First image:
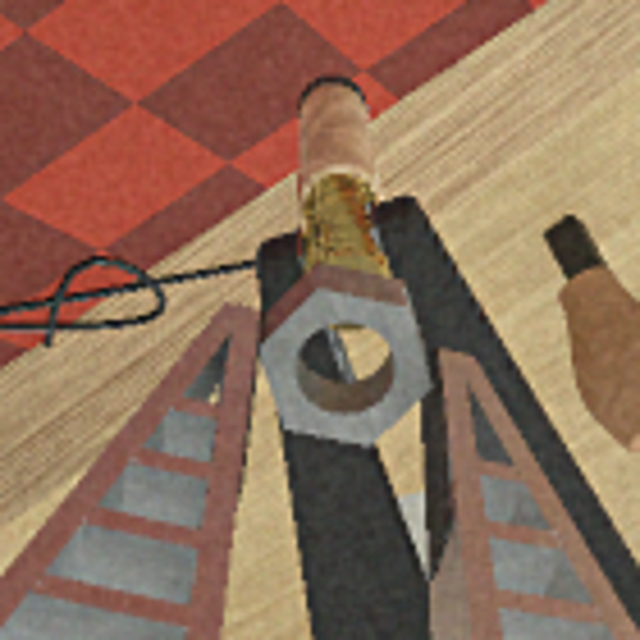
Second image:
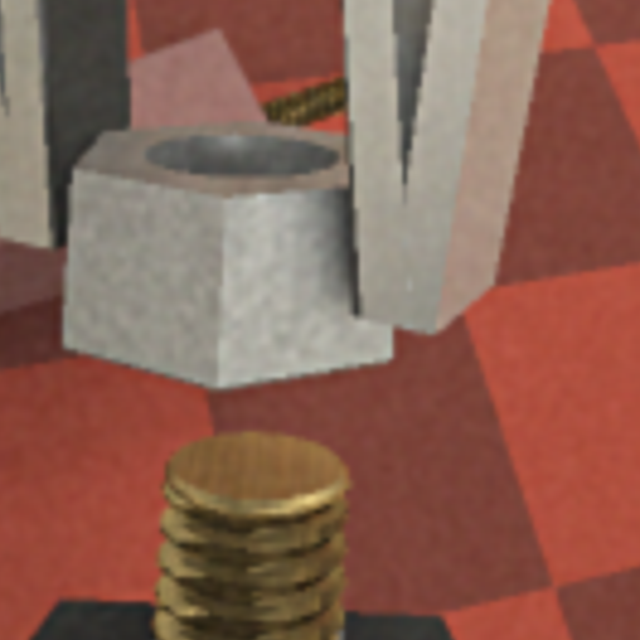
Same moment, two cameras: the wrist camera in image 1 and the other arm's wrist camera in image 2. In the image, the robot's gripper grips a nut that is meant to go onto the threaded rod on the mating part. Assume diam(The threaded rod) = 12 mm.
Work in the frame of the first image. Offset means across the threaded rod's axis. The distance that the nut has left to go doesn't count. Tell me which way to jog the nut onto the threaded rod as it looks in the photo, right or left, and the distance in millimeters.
Right, 1.1 millimeters
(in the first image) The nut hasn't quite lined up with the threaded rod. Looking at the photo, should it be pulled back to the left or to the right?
It should be pulled back to the right.
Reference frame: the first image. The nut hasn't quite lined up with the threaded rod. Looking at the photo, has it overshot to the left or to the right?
It has overshot to the left.
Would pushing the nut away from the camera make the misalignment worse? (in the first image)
Yes
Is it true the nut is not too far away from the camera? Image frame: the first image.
No
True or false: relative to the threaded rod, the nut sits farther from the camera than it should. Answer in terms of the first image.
True
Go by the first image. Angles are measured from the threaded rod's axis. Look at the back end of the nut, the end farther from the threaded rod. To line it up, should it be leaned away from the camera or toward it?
Toward it
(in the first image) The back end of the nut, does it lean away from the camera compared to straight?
Yes
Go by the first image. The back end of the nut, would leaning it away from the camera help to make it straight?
No
